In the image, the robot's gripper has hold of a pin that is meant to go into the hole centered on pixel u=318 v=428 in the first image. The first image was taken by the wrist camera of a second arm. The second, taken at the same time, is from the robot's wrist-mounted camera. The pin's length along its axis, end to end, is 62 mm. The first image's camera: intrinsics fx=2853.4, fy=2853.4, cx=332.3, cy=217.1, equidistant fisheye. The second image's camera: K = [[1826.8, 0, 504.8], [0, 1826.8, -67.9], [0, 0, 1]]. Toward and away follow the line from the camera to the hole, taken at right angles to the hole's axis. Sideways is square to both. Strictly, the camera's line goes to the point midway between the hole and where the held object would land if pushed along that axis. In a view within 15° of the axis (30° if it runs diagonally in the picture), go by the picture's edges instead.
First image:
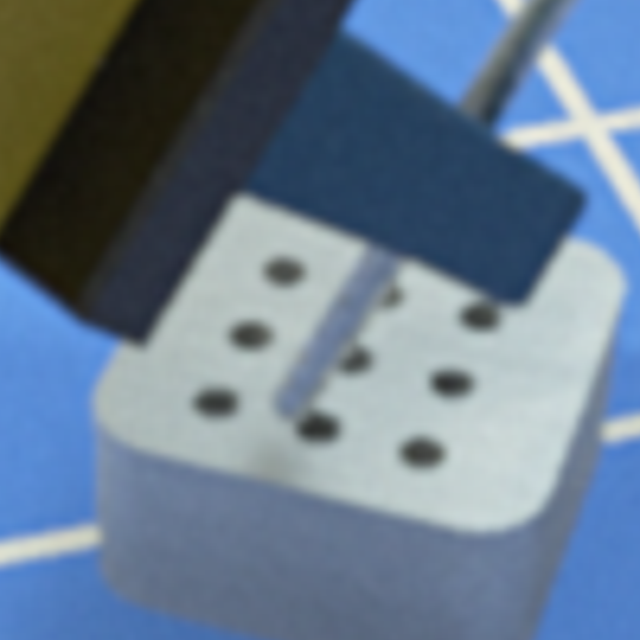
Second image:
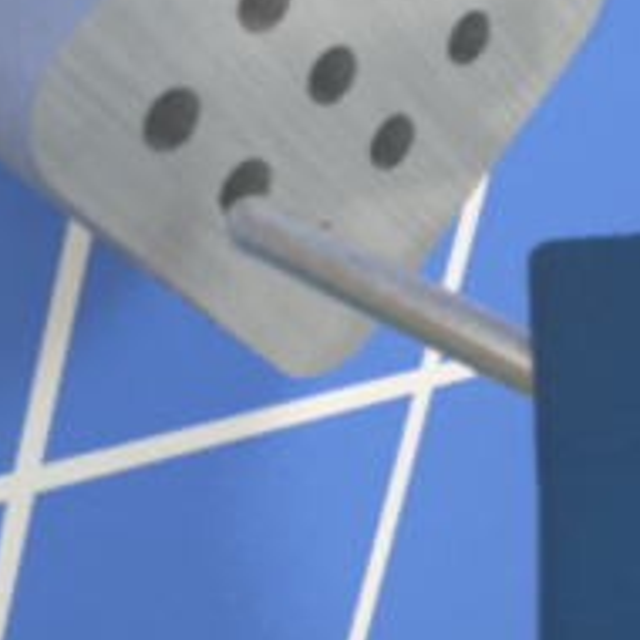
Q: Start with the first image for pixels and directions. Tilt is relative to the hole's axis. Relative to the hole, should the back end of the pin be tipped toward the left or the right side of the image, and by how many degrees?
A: Toward the left side, 24 degrees

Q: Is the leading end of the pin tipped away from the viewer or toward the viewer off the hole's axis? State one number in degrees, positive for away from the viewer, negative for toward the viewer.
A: -1

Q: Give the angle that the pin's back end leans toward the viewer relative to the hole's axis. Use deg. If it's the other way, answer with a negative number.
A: -1

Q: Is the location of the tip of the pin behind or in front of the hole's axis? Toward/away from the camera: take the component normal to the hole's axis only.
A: in front

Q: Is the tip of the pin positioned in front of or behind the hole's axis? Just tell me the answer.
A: in front
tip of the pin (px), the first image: (282, 415)
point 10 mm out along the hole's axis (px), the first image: (321, 352)
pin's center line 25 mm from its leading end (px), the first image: (398, 236)
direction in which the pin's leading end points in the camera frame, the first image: [-0.44, 0.70, 0.56]
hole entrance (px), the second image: (245, 189)
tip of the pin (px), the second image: (229, 212)
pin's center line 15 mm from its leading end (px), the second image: (412, 305)
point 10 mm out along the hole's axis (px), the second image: (335, 245)
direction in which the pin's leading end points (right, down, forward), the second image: [-0.89, -0.40, 0.24]
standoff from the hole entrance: 2.8 mm
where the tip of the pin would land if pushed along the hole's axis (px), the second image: (205, 196)
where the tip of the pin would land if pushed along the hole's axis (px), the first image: (282, 436)

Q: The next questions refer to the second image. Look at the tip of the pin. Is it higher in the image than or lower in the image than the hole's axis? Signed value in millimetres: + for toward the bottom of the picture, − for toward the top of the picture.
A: 2.0

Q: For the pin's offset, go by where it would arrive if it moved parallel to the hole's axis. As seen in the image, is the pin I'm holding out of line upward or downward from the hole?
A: downward
